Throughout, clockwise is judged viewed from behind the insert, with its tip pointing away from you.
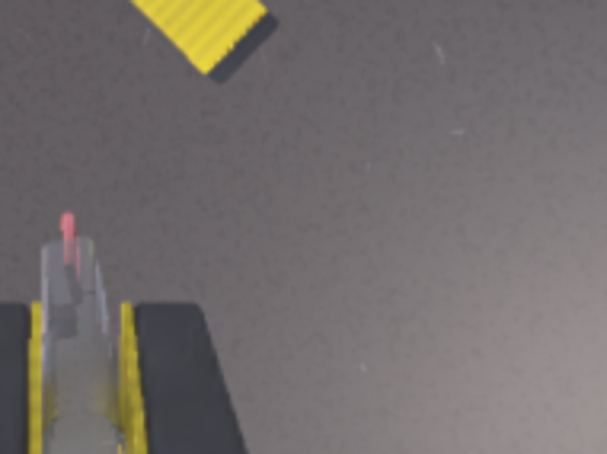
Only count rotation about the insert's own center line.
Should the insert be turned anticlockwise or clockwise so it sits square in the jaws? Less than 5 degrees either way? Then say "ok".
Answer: clockwise
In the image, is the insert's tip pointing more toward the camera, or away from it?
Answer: away
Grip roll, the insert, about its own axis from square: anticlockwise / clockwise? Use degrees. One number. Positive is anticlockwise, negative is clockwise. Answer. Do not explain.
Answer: 12
